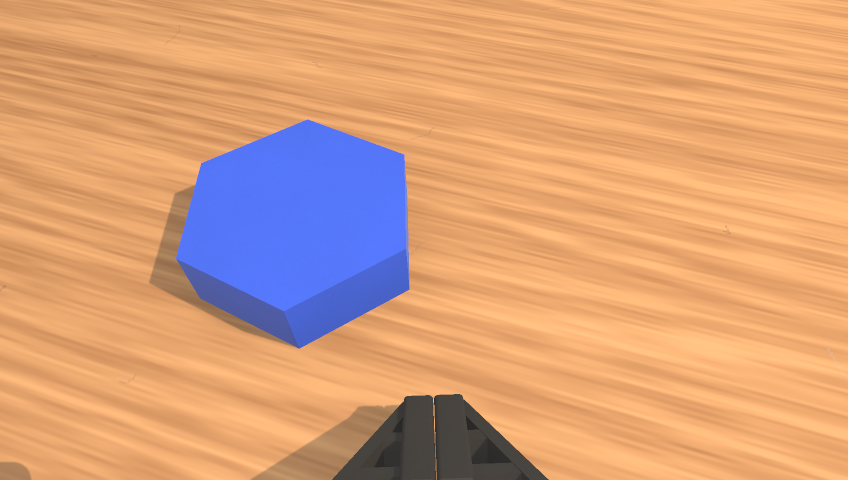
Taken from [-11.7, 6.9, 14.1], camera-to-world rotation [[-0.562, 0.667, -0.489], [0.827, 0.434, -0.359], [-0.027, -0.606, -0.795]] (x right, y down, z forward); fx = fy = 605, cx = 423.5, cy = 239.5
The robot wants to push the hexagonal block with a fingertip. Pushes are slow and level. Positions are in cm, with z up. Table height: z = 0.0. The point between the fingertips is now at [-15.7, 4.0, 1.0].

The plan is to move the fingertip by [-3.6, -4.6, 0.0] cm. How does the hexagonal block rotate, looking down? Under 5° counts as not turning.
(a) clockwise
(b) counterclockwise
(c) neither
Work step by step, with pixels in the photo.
The push goes from [434, 424] to [368, 229].
In the photo, it goes mostly up.
The center of mass is at [303, 225].
The push's line passes right of the center of mass.
Pushing up, right of the center of mass, turns it counterclockwise.
Answer: b
